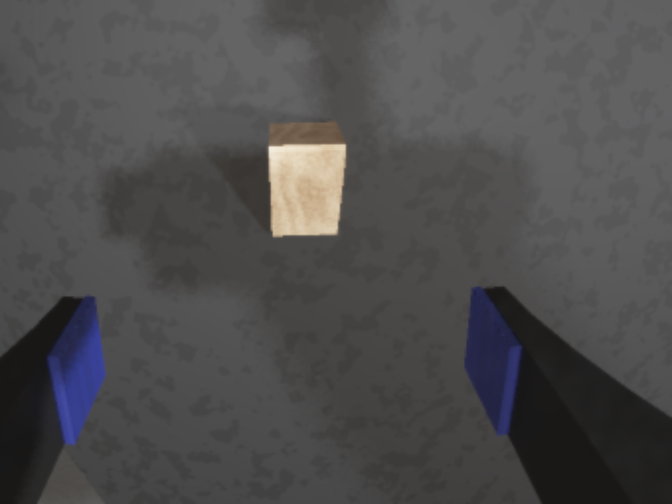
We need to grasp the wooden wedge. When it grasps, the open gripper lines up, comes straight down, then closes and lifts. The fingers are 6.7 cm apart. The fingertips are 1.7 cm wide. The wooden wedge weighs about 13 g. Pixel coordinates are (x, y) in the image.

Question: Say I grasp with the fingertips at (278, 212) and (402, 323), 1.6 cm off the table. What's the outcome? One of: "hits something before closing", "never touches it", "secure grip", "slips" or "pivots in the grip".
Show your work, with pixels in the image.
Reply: Way in: a finger hits the wooden wedge at (284, 190).
Answer: hits something before closing
